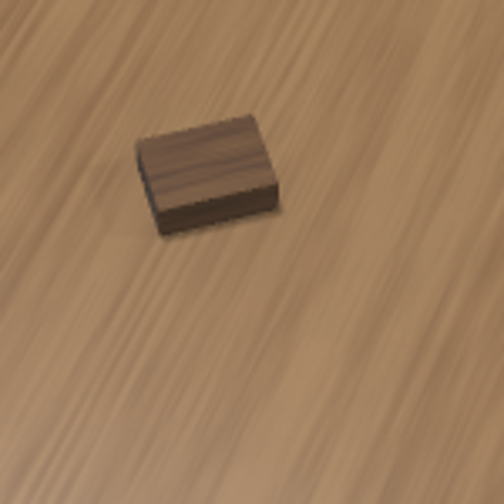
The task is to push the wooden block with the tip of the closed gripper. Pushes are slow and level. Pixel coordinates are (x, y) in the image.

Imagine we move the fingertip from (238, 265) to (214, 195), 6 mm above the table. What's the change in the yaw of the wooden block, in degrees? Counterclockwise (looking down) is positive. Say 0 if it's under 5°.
0
